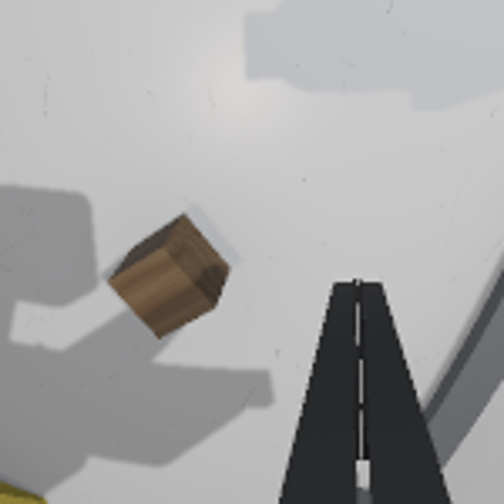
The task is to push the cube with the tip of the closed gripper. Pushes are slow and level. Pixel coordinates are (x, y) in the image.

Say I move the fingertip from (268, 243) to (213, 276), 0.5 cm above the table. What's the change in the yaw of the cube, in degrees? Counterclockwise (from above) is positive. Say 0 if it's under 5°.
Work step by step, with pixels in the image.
In the image, it goes mostly left.
The center of mass is at (171, 275). Projected to the push's height, it's at (177, 264).
The push's line passes below the center of mass.
Pushing left, below the center of mass, turns it clockwise.
Answer: -28
